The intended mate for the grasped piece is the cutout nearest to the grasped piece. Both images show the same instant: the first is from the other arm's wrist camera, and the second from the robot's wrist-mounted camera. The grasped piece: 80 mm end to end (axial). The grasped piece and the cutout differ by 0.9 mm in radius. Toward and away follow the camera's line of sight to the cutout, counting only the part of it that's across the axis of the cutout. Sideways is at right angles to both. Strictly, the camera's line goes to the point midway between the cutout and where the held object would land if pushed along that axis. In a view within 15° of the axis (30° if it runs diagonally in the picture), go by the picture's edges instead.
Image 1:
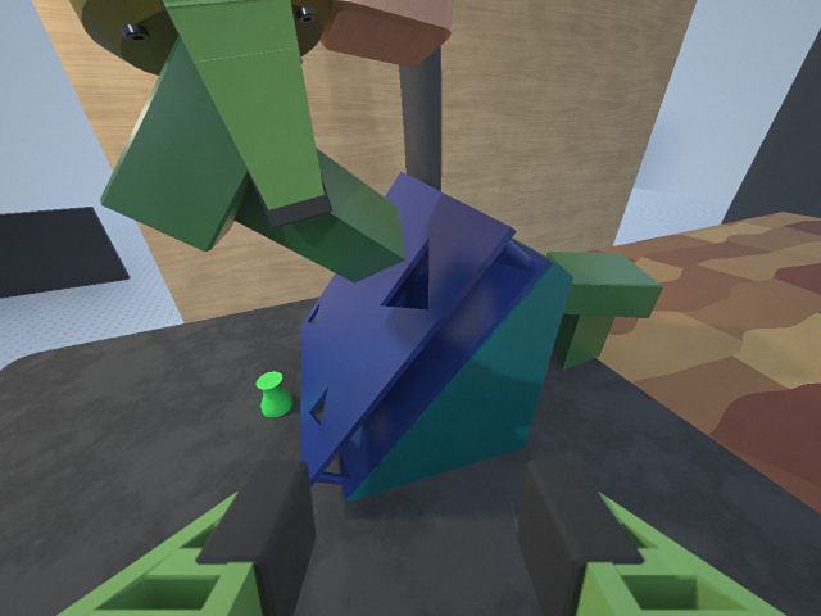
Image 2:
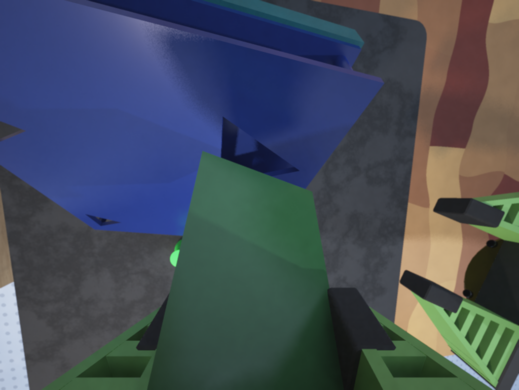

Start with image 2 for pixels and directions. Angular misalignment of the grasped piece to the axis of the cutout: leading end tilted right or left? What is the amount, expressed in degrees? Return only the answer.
0 degrees

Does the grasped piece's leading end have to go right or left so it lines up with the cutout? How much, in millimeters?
left, 1 mm

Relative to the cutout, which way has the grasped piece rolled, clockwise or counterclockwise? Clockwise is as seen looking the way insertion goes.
counterclockwise

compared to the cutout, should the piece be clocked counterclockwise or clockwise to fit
clockwise

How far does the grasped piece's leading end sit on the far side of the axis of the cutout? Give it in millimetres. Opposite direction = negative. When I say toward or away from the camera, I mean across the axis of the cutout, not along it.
-7

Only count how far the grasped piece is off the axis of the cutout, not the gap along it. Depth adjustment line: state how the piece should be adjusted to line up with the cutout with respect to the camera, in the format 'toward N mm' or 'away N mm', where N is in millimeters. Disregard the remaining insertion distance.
away 7 mm
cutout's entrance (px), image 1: (410, 283)
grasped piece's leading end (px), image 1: (384, 249)
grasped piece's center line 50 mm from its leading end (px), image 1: (272, 180)
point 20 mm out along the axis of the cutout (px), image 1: (376, 263)
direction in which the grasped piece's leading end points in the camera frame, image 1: [0.76, 0.40, 0.51]
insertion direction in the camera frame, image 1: [0.76, 0.40, 0.51]
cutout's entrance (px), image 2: (248, 163)
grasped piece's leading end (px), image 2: (248, 191)
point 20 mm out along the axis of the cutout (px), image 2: (246, 200)
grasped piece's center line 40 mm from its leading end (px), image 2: (243, 320)
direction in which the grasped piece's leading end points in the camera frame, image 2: [0.00, -0.85, 0.53]
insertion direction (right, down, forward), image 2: [0.00, -0.85, 0.53]
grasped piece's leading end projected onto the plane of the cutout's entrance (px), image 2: (250, 152)
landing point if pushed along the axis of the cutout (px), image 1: (419, 271)
